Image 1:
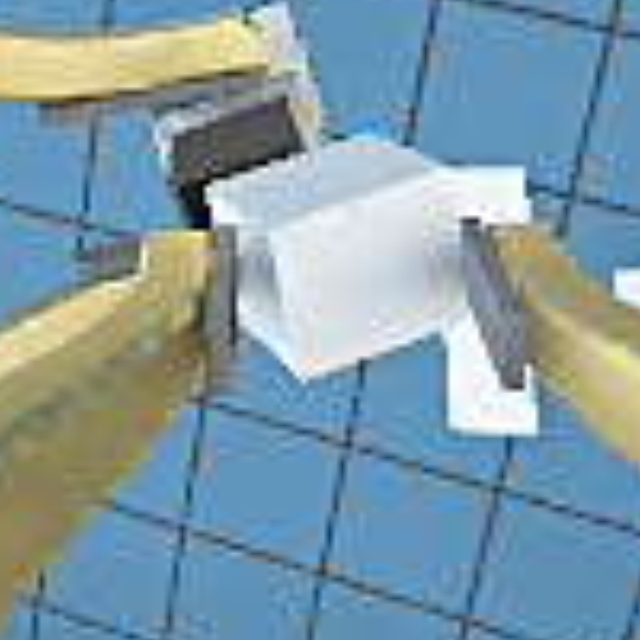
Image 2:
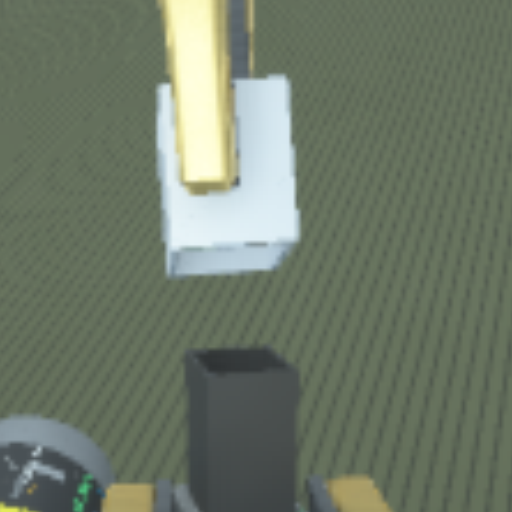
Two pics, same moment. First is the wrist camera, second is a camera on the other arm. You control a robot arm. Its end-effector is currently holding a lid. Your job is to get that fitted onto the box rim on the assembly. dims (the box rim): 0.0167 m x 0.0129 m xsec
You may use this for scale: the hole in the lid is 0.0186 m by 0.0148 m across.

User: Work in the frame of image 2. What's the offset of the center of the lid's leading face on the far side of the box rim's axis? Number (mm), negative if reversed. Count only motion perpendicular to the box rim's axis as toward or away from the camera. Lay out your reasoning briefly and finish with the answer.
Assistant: Image 2: leading end at (228, 260), box rim at (239, 360)
Image 1: leading end at (304, 226), box rim at (246, 208)
Let g be the gap along the axis, d the offset away from image 2's camera, and s the offset to the right in image 2
s ≈ -1.6 mm
In image 2 it looks 14.2 mm out along the axis: 0.97 g + 0.23 d = 14.2
In image 1 it looks 6.8 mm across the axis (right is positive): 1.0 d + 0.09 s = 6.8
Solving: g = 13.0 mm, d = 6.9 mm
So: 6.9
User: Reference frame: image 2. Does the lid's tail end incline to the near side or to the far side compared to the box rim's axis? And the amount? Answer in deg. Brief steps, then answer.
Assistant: If it were straight, the lid would be seen about 82° from end-on
It's seen about 100° from end-on
Its tail end leans 100 - 82 = 18° to the far side, so its leading end points to the near side
So: 18° to the far side
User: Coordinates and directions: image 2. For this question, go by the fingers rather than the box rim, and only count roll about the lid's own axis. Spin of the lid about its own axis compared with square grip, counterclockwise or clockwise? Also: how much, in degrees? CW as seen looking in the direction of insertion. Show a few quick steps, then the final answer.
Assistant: Across its leading end, its midline runs from (169, 264) to (287, 256)
Square in the fingers, that would run from (170, 267) to (288, 254)
So it's rolled about 13° counterclockwise
So: 13° counterclockwise
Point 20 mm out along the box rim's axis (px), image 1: (249, 267)
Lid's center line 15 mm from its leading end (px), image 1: (351, 257)
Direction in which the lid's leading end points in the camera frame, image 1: [-0.32, -0.22, 0.92]
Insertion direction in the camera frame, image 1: [-0.03, -0.35, 0.94]
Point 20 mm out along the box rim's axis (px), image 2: (239, 215)
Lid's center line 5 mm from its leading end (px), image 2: (226, 226)
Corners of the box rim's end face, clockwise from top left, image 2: (185, 350), (268, 345), (299, 370), (206, 376)
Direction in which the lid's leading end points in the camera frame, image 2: [0.08, 1.00, 0.01]
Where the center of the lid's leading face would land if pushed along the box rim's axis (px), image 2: (228, 349)
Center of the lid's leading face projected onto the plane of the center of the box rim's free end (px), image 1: (299, 190)
